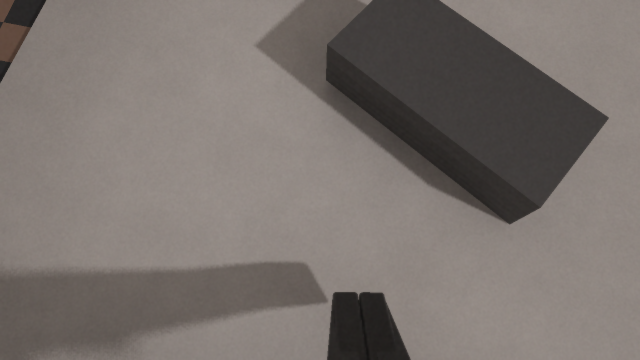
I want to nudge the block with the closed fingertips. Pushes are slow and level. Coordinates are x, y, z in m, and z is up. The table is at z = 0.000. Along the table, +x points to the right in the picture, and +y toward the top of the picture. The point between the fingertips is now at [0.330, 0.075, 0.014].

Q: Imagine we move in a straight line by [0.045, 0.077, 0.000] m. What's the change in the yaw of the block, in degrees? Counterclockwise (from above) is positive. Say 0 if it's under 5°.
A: 50

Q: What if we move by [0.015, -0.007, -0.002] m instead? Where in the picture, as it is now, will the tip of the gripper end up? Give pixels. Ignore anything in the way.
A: [416, 338]
